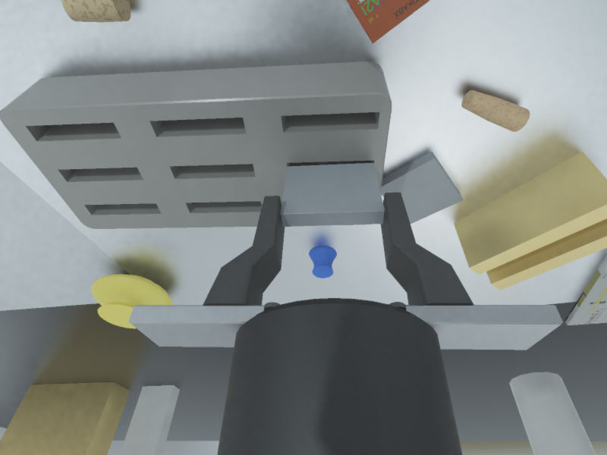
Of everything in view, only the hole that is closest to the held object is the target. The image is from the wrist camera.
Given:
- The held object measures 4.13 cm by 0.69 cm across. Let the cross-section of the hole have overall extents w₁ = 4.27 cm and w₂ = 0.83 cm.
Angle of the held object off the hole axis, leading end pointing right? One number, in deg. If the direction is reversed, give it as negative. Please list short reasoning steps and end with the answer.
Leading end at [330, 170]
30 mm back along its center line: [331, 207]
If it were straight, that would be at [331, 214]
The difference has a component of 0.4 px right
At about 2.36 px/mm, that's 0.4 / 2.36 = 0.2 mm
Its tail end leans asin(0.2 / 30) = 0° that way
Answer: 0

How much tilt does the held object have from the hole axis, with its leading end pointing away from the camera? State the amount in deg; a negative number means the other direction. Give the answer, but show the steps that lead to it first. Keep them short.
If it were straight, the held object would be seen about 38° from end-on
It's seen about 31° from end-on
Its tail end leans 38 - 31 = 7° toward the camera, so its leading end points away from the camera
Answer: 7

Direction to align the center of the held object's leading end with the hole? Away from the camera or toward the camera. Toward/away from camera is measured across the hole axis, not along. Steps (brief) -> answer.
Leading end at [330, 170], hole at [330, 168]
Gap along the axis ≈ 3.5 mm
Pushed straight in, it lands at [330, 166]
Its miss has a component of 2.2 px toward the camera
Scale that way ≈ 1.62 px/mm
Offset = 2.2 / 1.62 = 1.4 mm
Answer: Away

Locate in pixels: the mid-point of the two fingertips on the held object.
[331, 209]

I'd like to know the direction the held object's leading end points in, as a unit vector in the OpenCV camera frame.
[0.04, -0.65, 0.76]

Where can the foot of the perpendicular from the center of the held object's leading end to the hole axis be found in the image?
[330, 172]
